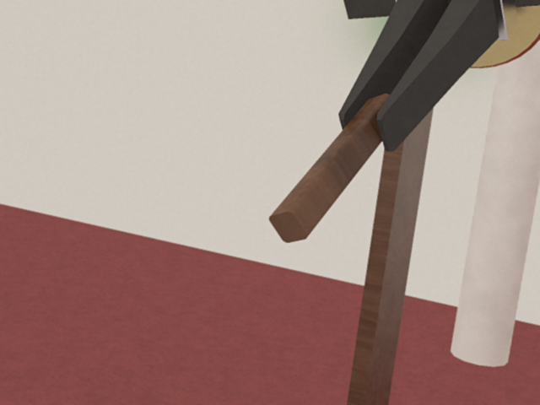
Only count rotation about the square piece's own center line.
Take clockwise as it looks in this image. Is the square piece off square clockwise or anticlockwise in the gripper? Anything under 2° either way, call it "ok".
Anticlockwise
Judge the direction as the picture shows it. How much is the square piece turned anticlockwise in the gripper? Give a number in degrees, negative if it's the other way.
18
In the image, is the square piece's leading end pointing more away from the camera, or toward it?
Toward
